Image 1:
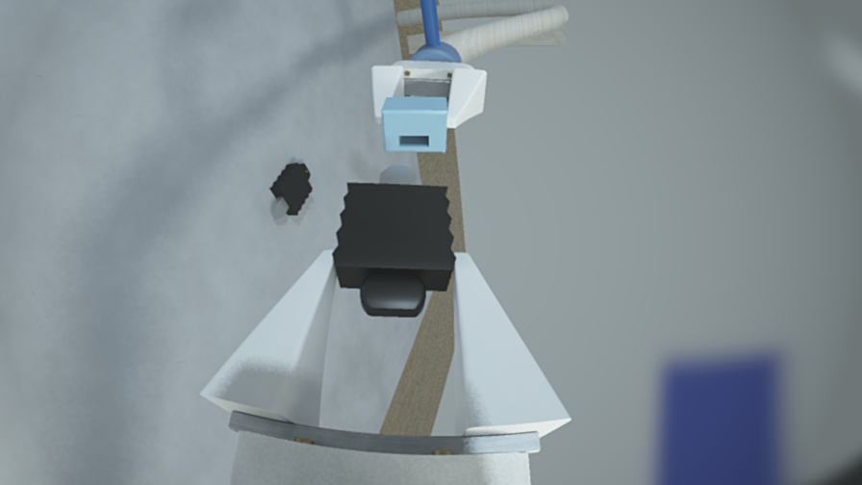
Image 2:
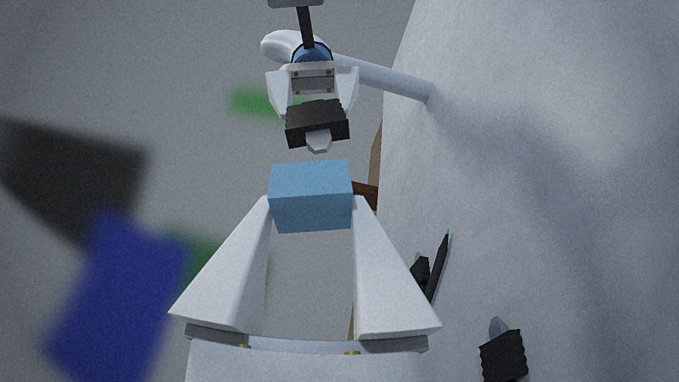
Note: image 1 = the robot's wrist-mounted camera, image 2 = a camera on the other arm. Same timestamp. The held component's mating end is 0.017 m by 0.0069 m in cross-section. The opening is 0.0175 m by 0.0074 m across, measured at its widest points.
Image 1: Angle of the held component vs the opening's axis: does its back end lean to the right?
Yes

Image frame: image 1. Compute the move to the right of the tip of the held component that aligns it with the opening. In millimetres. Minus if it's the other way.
6.3

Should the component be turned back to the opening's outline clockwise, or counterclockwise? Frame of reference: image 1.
counterclockwise

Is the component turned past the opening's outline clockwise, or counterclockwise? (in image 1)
clockwise

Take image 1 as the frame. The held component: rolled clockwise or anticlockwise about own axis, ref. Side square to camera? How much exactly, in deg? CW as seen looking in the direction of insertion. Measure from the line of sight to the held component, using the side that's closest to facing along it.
0.5° anticlockwise

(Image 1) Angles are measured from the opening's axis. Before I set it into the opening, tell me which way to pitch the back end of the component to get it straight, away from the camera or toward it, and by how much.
Toward the camera by 4.1°

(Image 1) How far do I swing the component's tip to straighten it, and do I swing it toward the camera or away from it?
4.1°, away from the camera

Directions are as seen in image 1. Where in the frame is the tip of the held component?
(398, 167)

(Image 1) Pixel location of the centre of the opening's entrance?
(413, 141)

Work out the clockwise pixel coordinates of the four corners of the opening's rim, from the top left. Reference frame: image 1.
(398, 135), (429, 135), (428, 146), (399, 146)

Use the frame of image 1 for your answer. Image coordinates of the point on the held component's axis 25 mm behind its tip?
(396, 200)

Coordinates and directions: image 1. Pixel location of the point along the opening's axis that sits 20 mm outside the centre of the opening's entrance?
(411, 158)

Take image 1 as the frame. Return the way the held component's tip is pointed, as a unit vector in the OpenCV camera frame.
[-0.04, -0.77, 0.64]

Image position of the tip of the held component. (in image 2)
(320, 151)

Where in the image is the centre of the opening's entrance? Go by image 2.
(312, 186)

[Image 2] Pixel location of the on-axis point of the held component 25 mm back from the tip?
(317, 132)

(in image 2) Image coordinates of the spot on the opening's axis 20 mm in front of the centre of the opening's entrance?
(311, 162)

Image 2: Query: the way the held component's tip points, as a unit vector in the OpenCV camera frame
[0.15, 0.66, -0.73]

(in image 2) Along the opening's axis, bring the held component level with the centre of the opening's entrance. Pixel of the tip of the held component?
(323, 185)

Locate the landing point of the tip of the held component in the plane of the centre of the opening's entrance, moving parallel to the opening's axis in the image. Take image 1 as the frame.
(403, 140)
